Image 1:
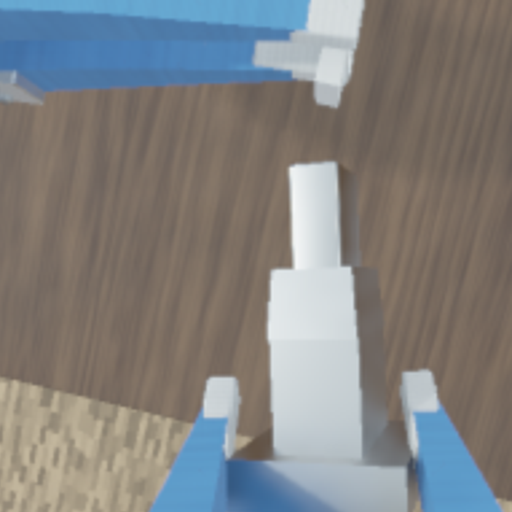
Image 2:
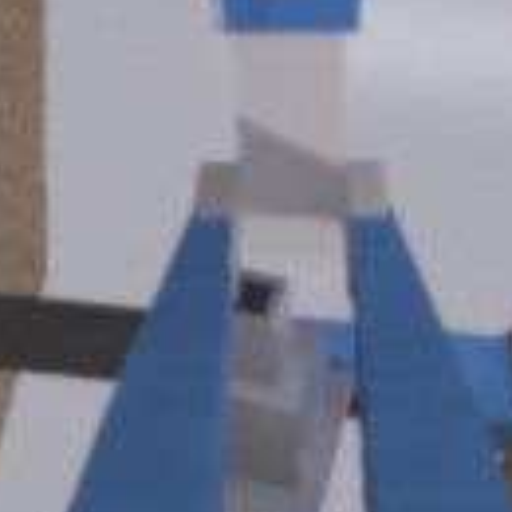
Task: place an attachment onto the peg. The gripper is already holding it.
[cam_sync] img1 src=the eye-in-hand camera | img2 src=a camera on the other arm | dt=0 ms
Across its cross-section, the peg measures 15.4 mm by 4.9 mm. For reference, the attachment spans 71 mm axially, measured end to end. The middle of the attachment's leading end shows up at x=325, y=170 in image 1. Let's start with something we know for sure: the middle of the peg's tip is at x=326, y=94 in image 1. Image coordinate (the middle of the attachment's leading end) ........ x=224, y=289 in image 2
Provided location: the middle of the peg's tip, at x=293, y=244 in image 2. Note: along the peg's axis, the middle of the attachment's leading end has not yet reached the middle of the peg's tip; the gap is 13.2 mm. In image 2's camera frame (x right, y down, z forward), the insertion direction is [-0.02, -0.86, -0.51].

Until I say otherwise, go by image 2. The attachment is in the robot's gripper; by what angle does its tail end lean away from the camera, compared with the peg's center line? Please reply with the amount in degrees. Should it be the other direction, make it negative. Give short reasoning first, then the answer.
Leading end at x=224, y=289
50 mm back along its center line: x=240, y=410
If it were straight, that would be at x=237, y=473
The difference has a component of 56.9 px away from the camera
At about 4.31 px/mm, that's 56.9 / 4.31 = 13.2 mm
Its tail end leans asin(13.2 / 50) = 15° that way, so its leading end points towards the camera
Answer: 15
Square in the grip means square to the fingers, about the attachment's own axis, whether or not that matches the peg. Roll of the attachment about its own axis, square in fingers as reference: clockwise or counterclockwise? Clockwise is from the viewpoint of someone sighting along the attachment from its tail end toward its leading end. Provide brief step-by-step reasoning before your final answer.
Across its leading end, its midline runs from x=167, y=274 to x=283, y=305
Square in the fingers, that would run from x=163, y=288 to x=285, y=291
So it's rolled about 15° counterclockwise
Answer: Counterclockwise
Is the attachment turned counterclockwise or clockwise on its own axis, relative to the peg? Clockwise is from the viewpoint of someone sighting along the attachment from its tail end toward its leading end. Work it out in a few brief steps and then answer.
Across its leading end, its midline runs from x=167, y=274 to x=283, y=305
Matched to the peg, that would run from x=163, y=288 to x=285, y=291
So it's rolled about 15° counterclockwise
Answer: Counterclockwise
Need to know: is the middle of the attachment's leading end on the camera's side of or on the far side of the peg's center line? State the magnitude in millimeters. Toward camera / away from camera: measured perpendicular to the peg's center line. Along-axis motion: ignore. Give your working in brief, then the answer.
Image 2: leading end at x=224, y=289, peg at x=293, y=244
Image 1: leading end at x=325, y=170, peg at x=326, y=94
Let g be the gap along the axis, d the offset away from image 2's camera, and s the offset to the right in image 2
s ≈ -11.7 mm
In image 2 it looks 7.4 mm out along the axis: 0.73 g - 0.68 d - 0.04 s = 7.4
In image 1 it looks 3.5 mm across the axis (right is positive): 1.0 d + 0.03 s = 3.5
Solving: g = 13.1 mm, d = 3.9 mm
Answer: 3.9 mm to the far side
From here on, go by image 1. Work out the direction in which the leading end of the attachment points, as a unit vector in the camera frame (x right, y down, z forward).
[-0.04, -1.00, 0.00]
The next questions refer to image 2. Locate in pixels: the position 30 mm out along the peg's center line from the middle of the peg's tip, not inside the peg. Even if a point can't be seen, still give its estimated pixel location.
x=295, y=371
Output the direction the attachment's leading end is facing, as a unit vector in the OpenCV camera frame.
[-0.03, -0.70, -0.72]
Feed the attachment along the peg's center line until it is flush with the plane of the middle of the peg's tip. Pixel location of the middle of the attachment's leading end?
x=220, y=231
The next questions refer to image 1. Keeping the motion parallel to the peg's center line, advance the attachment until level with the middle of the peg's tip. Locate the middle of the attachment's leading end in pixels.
x=338, y=113
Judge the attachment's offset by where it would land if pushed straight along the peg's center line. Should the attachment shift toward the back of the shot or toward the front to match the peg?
Toward the front
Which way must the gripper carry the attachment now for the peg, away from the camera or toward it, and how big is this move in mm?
Toward the camera, 11.9 mm.
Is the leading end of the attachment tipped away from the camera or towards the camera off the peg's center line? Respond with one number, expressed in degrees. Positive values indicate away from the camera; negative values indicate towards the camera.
0
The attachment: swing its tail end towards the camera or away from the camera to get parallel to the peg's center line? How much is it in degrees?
0°
